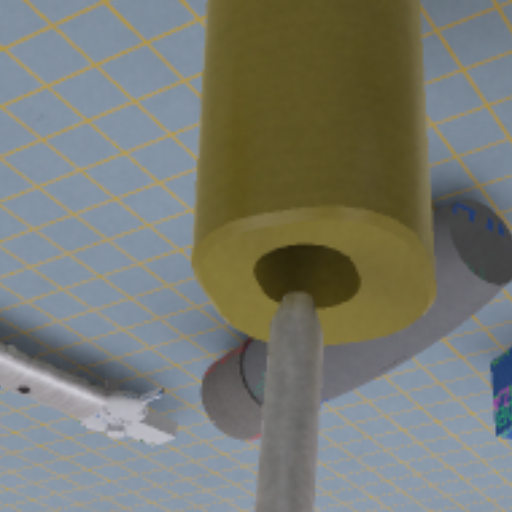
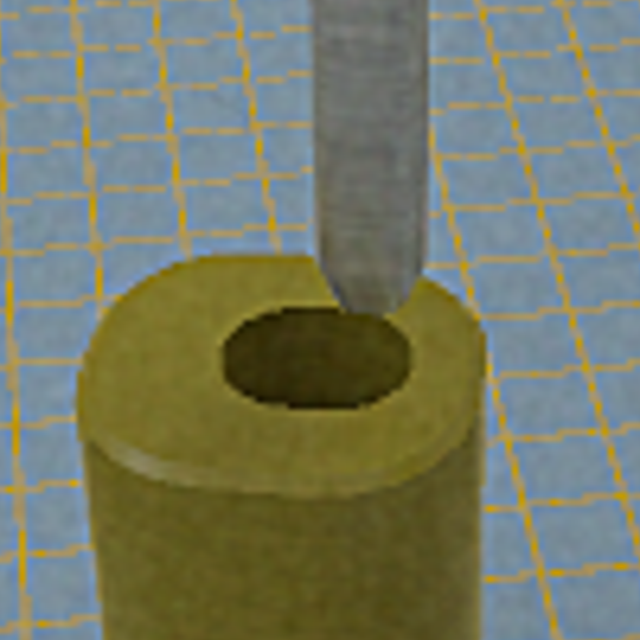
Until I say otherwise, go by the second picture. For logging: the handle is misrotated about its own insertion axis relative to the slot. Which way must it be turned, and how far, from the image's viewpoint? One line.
counterclockwise 6 degrees

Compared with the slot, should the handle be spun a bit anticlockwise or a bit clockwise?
anticlockwise

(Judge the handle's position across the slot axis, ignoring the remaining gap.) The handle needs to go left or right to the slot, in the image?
Left

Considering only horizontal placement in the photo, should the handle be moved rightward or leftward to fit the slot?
It should be moved leftward.

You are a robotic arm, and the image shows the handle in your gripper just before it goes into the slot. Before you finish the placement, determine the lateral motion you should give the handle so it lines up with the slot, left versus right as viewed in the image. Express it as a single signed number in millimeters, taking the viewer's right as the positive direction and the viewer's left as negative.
-4 mm

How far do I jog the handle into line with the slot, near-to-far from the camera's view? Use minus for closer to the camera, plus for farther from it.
+1 mm

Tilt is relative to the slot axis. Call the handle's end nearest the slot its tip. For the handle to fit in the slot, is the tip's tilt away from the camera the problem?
No

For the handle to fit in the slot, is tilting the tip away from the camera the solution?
Yes
